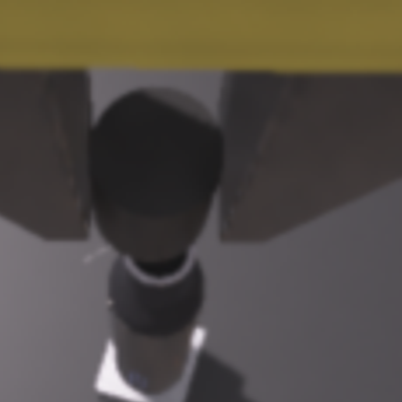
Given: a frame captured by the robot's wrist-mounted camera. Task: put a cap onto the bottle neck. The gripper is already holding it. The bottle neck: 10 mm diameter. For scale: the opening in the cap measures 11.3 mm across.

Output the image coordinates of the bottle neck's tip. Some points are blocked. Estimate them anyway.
(159, 249)
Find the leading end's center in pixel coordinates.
(150, 204)
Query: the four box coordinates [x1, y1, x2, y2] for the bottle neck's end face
[122, 213, 196, 285]
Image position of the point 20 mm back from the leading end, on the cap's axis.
(156, 158)
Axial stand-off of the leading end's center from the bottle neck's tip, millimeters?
Can't tell exactly from nearly end-on: roughly 11 to 30 mm. A look from the side would settle it.
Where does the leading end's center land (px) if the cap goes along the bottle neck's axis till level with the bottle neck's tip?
(148, 249)
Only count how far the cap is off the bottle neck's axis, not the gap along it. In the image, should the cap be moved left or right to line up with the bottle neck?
Right
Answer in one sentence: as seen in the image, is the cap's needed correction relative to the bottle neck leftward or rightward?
Its needed correction is rightward.
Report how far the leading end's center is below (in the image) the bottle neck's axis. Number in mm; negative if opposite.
0
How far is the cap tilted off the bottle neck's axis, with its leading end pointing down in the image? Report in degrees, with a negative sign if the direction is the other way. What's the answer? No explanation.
-1
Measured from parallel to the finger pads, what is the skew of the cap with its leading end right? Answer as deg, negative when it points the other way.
-1
